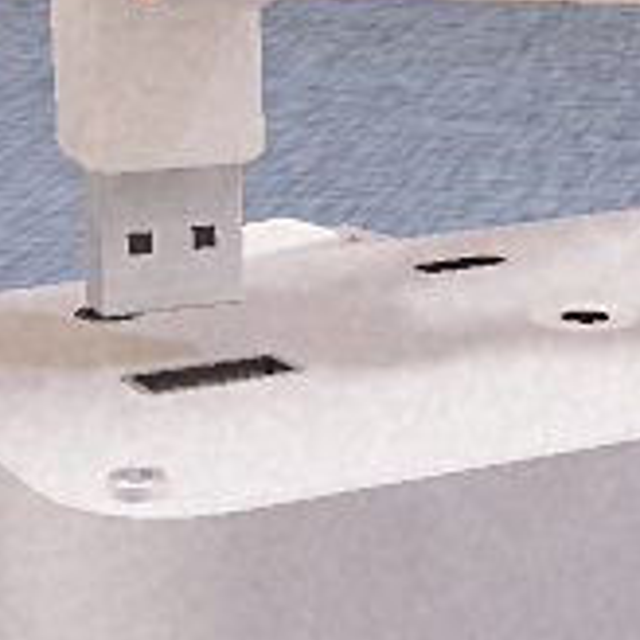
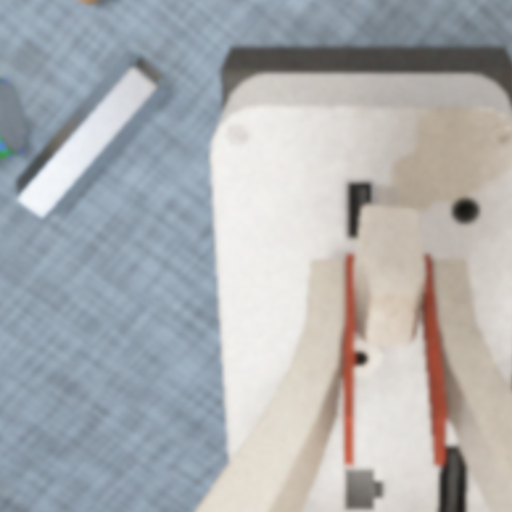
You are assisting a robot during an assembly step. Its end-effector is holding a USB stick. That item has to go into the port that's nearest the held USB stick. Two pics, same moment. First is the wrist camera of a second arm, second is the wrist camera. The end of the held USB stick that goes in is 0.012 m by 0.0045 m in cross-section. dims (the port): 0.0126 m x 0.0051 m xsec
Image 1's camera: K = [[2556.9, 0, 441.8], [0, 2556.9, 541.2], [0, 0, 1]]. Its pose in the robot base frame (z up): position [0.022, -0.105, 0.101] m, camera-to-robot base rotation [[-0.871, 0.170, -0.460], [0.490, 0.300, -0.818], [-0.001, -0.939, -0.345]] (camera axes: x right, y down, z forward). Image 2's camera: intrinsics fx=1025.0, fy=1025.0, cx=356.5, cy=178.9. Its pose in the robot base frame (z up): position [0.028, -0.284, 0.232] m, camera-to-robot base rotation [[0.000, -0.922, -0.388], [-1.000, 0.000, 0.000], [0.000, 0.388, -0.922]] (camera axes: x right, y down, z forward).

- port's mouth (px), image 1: (212, 373)
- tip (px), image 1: (166, 303)
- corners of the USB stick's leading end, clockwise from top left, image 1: (85, 304), (227, 289), (246, 302), (101, 318)
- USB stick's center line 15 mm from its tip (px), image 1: (158, 117)
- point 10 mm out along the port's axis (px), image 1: (208, 251)
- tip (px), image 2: (384, 213)
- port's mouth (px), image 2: (359, 210)
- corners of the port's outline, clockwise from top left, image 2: (346, 182), (372, 182), (371, 238), (347, 238)
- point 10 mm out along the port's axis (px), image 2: (359, 232)
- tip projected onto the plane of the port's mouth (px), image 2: (384, 203)
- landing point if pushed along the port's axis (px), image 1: (168, 361)
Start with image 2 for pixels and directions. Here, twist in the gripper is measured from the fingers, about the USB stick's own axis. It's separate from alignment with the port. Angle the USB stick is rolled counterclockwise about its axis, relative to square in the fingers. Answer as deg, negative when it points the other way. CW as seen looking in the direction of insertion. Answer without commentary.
-6
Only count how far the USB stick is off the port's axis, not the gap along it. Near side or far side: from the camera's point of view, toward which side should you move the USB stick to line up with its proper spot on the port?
Far side
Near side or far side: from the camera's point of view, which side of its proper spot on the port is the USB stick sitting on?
Near side
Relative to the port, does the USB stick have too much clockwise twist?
Yes.
